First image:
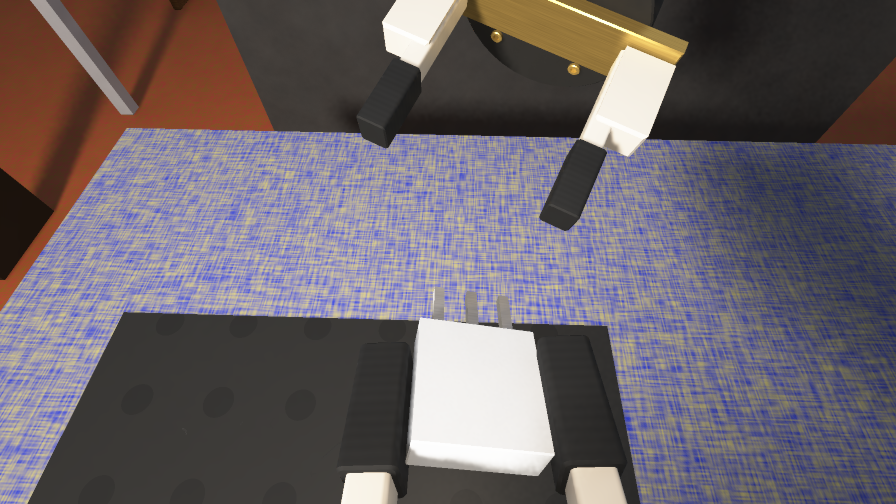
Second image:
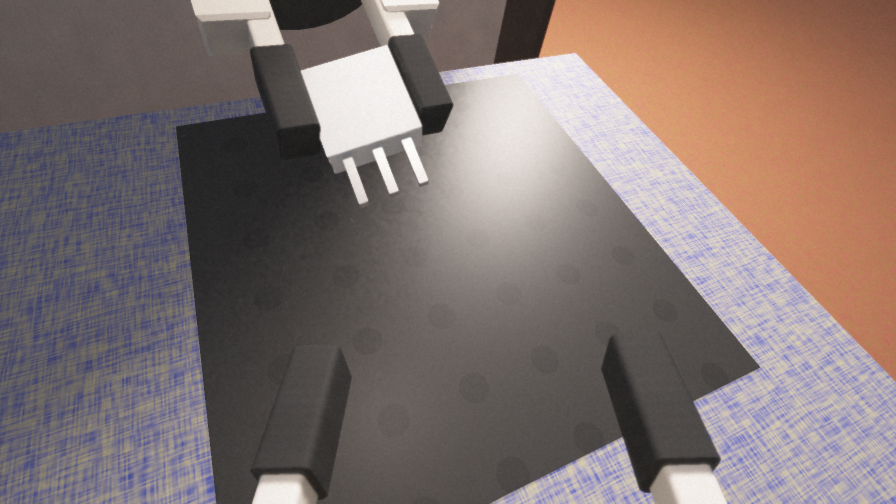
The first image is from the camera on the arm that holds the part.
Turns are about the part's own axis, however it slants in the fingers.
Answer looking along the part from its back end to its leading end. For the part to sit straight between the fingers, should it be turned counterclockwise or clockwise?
counterclockwise

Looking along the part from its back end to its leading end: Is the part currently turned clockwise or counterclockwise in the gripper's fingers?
clockwise
